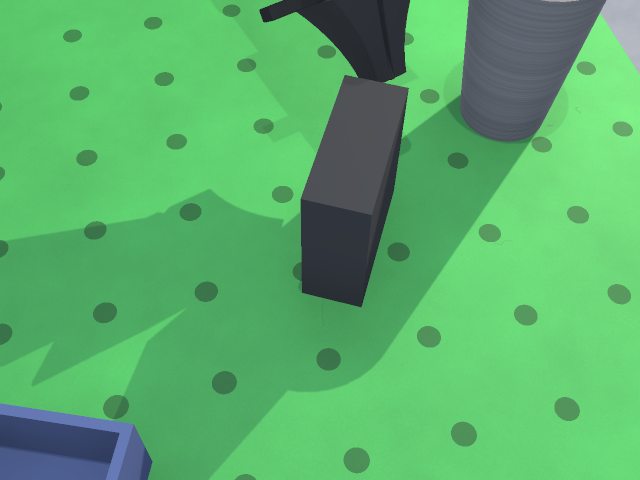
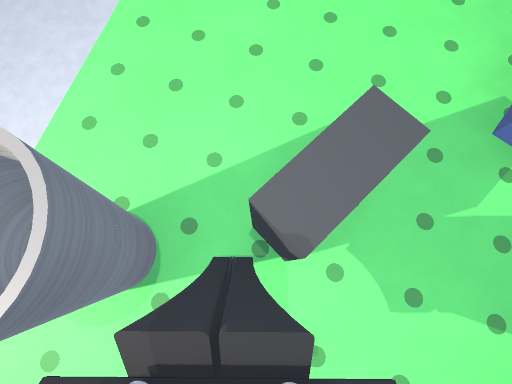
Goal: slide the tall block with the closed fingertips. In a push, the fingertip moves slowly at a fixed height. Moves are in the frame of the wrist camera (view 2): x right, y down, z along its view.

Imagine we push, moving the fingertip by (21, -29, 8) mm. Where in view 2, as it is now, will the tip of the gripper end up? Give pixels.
(282, 199)

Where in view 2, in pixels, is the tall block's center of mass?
(320, 190)

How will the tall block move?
It slides, and turns clockwise by about 10° (seen from above).

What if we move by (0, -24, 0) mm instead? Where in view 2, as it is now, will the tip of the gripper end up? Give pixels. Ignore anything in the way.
(233, 212)
